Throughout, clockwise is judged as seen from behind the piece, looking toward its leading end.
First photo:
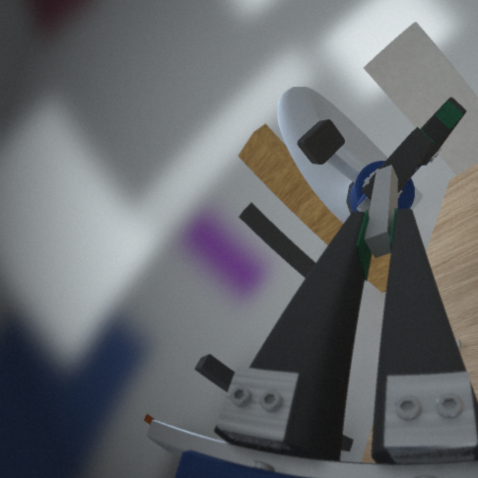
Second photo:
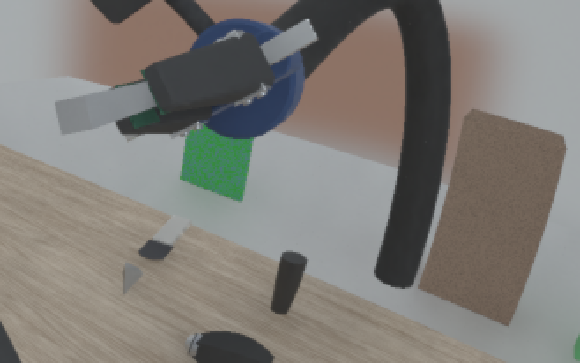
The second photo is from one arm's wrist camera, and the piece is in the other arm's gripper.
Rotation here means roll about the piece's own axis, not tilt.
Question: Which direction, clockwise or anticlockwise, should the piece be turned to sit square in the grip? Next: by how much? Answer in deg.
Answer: Clockwise, 16°
